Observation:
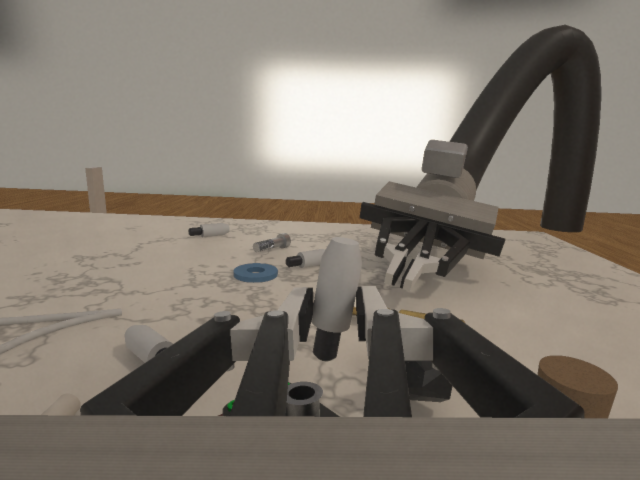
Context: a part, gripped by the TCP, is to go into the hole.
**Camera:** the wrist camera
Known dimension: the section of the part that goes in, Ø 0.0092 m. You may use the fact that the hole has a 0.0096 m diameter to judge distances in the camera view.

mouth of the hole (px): (301, 392)
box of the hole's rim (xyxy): [288, 385, 315, 400]
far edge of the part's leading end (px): (323, 352)
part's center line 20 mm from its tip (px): (333, 307)
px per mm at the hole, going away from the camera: 1.5
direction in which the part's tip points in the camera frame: [-0.16, 0.96, 0.24]
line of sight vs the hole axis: 59.6°
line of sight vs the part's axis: 60.0°
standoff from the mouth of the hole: 9.8 mm
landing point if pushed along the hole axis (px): (325, 380)

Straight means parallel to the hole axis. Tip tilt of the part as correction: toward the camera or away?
As correction, the tip should be tilted 5.2° toward the camera.

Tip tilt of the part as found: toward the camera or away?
As found, the tip is tilted 5.2° away from the camera.

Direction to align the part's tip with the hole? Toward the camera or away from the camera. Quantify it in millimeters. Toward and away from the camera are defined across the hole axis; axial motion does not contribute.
toward, 7.4 mm

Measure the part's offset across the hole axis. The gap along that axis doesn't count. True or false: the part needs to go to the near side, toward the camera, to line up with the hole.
True

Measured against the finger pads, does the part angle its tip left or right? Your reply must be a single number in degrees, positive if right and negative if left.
-11.7

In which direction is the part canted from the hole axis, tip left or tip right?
left

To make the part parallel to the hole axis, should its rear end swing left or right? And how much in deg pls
left, 11.2°
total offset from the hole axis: 11.5 mm
